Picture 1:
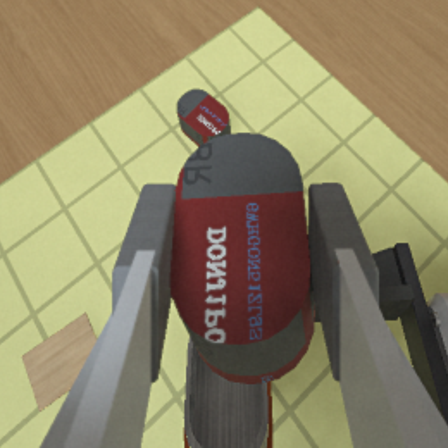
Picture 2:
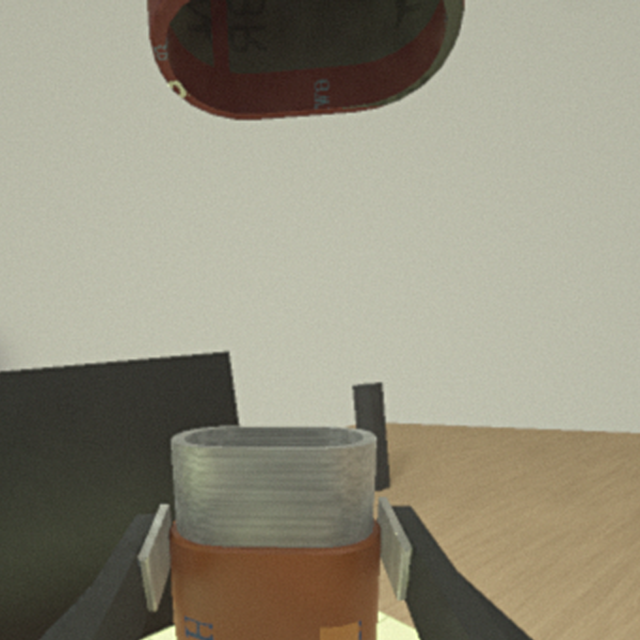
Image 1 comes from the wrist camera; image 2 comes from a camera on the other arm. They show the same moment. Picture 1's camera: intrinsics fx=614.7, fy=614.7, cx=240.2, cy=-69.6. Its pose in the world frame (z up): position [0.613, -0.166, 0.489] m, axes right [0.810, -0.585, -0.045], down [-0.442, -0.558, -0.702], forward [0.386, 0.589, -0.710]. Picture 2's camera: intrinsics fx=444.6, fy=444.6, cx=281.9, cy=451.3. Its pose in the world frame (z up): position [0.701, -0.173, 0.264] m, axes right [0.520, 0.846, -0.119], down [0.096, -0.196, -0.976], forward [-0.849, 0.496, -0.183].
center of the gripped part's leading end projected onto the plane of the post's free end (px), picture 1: [254, 356]
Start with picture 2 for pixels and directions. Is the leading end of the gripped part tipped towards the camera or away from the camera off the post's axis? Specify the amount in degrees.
towards, 5.3°
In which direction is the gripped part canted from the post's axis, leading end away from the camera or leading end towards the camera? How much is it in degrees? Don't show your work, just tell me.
towards, 5.3°
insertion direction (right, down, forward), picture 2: [0.01, 0.98, 0.21]
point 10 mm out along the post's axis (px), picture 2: [273, 387]
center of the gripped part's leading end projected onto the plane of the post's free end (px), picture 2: [303, 444]
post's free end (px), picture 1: [226, 380]
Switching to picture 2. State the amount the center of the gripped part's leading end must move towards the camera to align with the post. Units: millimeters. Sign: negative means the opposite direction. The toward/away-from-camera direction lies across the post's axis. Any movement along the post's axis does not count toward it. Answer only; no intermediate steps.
-9.3
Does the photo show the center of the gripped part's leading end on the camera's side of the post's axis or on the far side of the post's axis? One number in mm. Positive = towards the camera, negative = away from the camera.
9.3
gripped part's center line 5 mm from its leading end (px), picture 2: [302, 21]
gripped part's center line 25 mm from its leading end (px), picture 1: [240, 233]
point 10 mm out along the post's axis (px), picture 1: [225, 369]
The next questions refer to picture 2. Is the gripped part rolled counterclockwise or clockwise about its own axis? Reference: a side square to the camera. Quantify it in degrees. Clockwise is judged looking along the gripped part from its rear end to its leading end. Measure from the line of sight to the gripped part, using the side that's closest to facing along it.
counterclockwise, 0.3°
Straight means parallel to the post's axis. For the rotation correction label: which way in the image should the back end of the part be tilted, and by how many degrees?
Right, 1.6°
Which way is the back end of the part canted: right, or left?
It's canted left.
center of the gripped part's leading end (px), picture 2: [303, 56]
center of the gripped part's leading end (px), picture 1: [251, 274]
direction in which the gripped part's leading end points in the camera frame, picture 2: [0.04, 0.99, 0.12]
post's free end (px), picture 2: [274, 435]
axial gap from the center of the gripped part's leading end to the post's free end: 62.4 mm
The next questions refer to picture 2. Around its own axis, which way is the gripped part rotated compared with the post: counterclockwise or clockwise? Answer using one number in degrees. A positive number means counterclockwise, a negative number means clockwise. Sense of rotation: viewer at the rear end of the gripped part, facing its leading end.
0.0
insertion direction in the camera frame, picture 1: [0.02, 0.78, 0.63]
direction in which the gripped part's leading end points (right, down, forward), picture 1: [0.11, 0.75, 0.65]
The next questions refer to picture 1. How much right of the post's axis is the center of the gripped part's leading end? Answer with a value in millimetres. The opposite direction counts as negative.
9.5
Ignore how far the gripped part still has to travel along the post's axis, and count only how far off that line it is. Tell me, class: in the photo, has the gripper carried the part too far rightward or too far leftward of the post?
It has carried it too far rightward.
